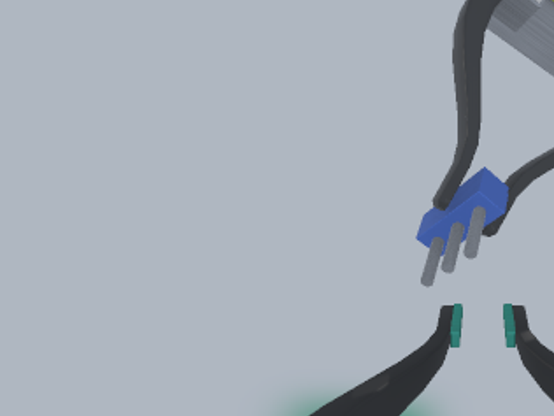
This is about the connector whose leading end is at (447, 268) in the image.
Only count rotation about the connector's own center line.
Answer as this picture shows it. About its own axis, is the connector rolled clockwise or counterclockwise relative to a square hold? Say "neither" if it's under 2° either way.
clockwise

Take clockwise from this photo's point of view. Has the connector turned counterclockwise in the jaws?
no
